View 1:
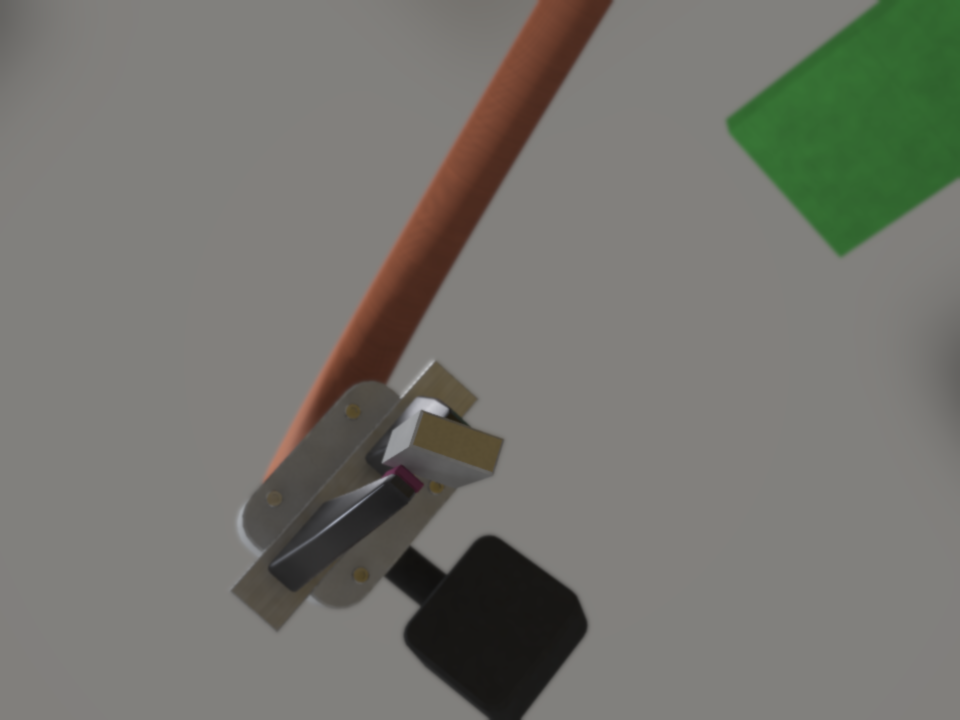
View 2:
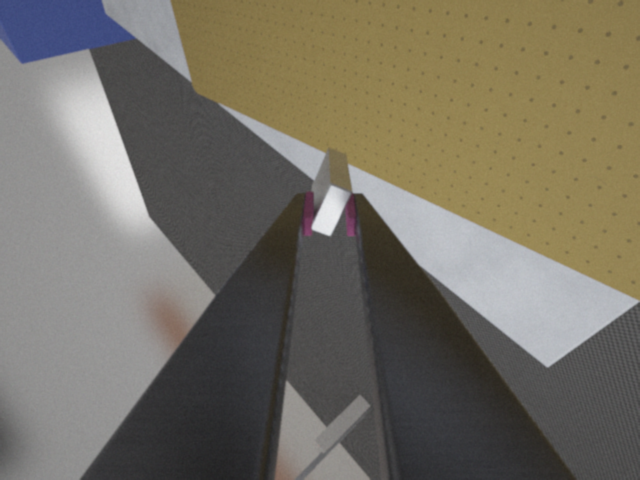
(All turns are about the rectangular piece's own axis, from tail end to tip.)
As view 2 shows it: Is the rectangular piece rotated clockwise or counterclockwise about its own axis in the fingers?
Clockwise
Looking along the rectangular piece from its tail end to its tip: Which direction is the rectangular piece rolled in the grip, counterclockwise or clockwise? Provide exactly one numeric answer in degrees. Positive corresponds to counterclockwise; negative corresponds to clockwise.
-22.8
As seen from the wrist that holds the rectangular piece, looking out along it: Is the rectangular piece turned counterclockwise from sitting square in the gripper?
No
